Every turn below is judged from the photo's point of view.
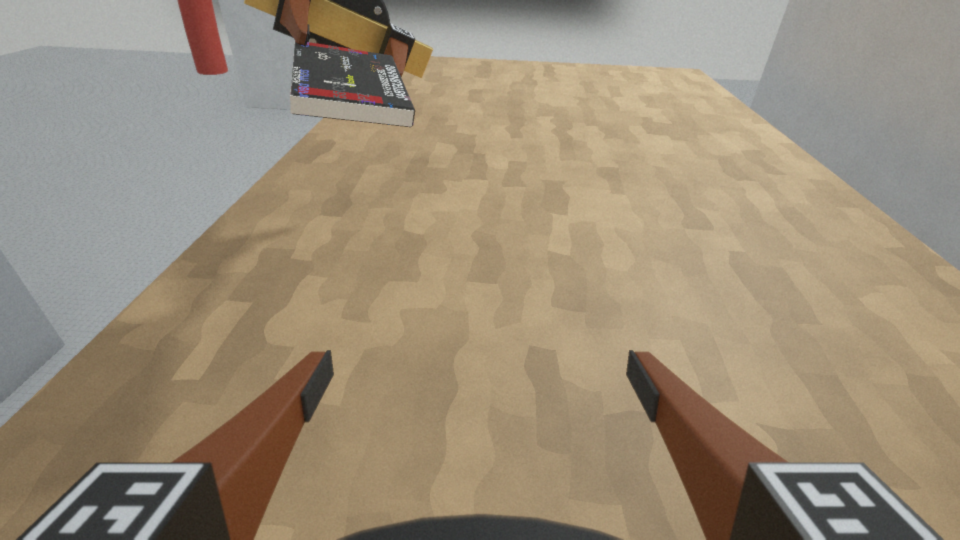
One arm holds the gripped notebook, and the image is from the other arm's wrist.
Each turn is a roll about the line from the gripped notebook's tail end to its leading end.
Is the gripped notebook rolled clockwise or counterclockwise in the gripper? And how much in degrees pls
Counterclockwise, 14°
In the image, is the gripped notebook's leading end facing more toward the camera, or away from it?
Toward
